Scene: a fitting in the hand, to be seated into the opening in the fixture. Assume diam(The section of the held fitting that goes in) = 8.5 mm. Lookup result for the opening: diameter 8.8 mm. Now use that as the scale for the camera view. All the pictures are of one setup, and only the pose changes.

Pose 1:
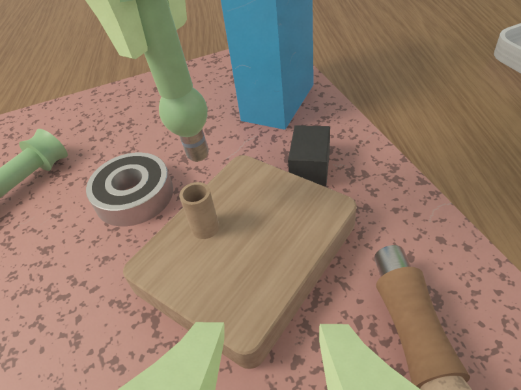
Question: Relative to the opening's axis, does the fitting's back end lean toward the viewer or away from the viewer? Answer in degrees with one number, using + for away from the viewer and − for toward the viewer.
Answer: -2
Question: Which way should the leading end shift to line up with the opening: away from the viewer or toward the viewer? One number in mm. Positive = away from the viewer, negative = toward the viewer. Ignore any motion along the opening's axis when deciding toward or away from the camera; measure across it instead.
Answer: -11
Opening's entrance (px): x=194, y=193

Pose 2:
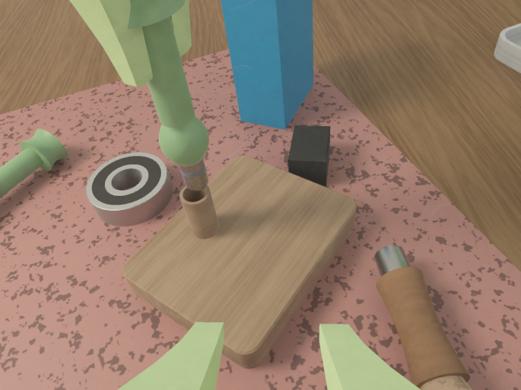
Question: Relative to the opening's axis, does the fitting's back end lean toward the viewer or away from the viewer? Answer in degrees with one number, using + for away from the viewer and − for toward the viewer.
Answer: 0
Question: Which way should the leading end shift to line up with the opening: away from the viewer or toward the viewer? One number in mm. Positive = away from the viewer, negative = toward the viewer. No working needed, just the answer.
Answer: 0
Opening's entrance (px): x=194, y=193

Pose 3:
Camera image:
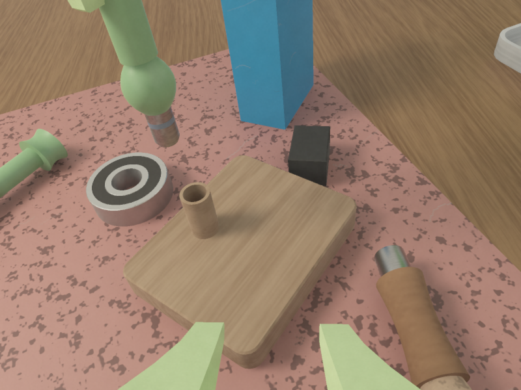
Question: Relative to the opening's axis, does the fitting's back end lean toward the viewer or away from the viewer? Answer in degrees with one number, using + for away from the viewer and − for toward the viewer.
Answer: 3
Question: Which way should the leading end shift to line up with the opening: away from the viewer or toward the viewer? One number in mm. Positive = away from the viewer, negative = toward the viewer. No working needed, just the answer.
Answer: -4
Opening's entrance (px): x=194, y=193

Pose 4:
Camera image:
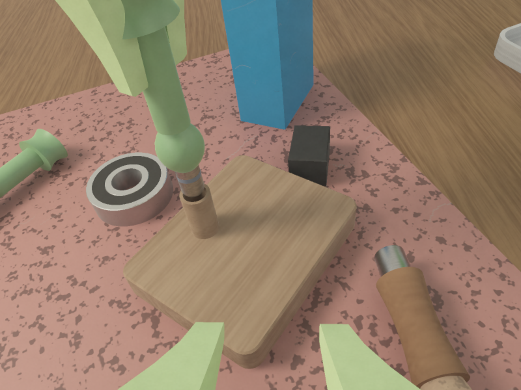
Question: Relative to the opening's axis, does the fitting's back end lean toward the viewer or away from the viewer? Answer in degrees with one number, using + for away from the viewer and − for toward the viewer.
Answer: 0
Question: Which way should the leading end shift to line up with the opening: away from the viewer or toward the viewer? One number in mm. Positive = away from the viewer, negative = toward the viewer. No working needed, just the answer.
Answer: 0
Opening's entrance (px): x=194, y=193

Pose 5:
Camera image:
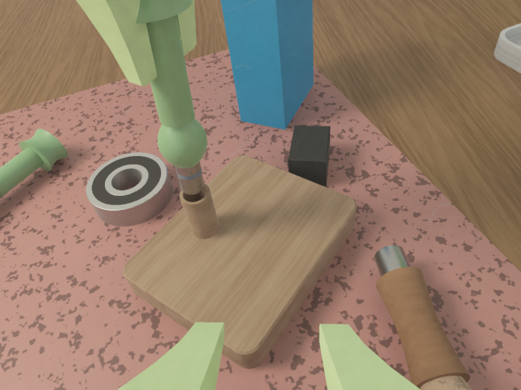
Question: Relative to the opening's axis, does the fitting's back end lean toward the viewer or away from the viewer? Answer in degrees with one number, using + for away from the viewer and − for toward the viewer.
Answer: 3
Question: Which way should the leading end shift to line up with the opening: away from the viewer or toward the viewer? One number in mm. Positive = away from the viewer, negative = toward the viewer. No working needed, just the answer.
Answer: 0
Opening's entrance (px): x=194, y=193

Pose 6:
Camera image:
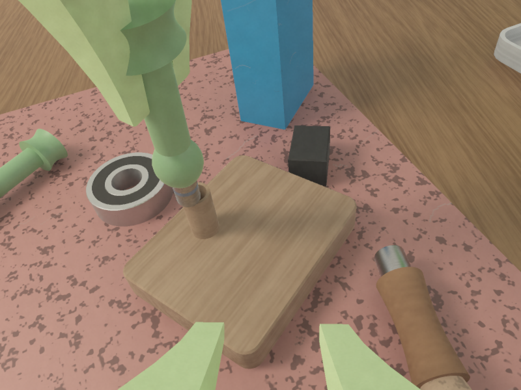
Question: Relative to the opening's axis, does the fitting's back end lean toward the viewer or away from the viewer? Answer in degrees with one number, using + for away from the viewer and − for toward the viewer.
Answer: -9
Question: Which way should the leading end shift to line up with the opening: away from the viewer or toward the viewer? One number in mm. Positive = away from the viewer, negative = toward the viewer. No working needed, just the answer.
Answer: 4
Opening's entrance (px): x=194, y=193

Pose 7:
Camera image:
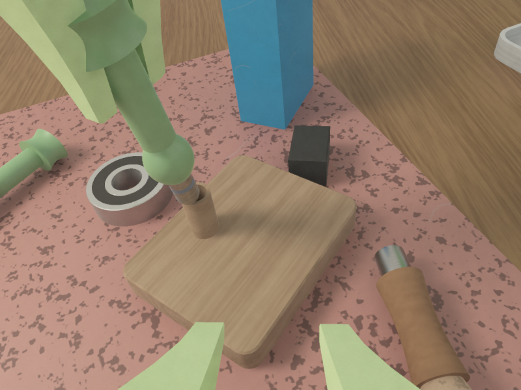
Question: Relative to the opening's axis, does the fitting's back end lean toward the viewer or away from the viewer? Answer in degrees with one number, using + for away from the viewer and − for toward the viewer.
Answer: -5
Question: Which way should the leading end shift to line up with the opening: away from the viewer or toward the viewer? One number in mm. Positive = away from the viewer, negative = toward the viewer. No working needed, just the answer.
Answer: 4
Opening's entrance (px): x=194, y=193

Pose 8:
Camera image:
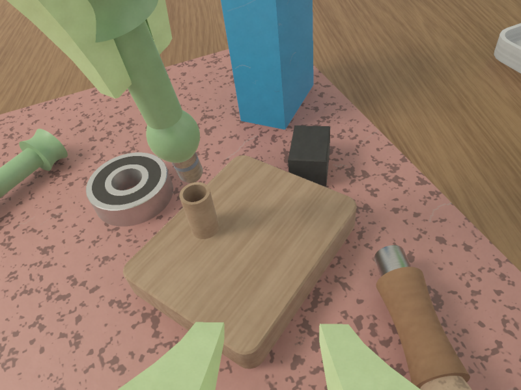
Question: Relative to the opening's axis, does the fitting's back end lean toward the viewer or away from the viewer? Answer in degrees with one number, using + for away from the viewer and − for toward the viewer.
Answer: -9
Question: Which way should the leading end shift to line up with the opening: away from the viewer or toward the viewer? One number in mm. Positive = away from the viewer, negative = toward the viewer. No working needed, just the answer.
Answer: 1
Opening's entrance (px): x=194, y=193
